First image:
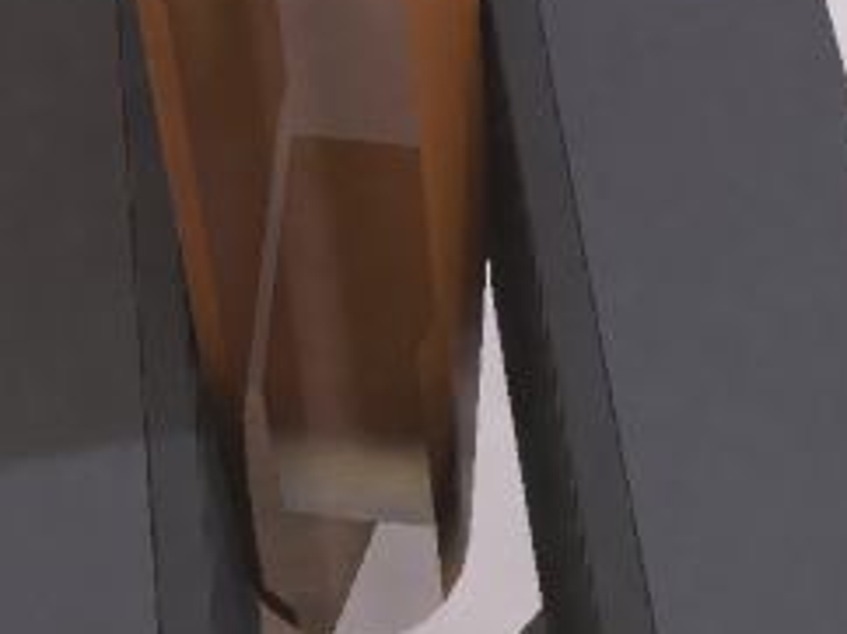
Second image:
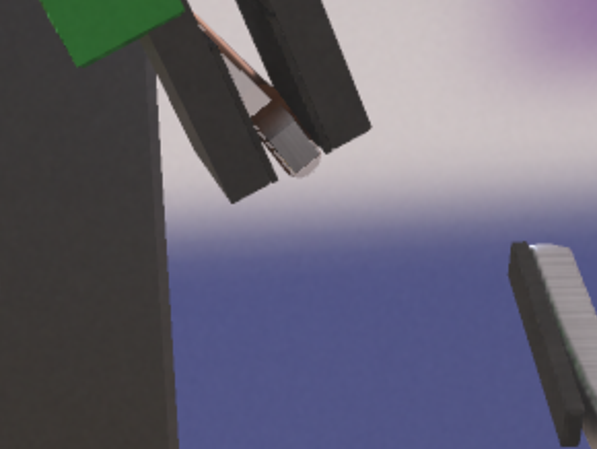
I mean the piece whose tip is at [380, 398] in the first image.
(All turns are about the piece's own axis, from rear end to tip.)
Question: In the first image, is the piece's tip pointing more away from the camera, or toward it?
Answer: away
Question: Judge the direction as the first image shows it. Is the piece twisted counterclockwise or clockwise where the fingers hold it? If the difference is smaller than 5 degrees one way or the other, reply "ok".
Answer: clockwise
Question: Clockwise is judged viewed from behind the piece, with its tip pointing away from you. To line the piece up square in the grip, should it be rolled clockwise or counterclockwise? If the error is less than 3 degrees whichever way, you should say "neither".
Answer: counterclockwise
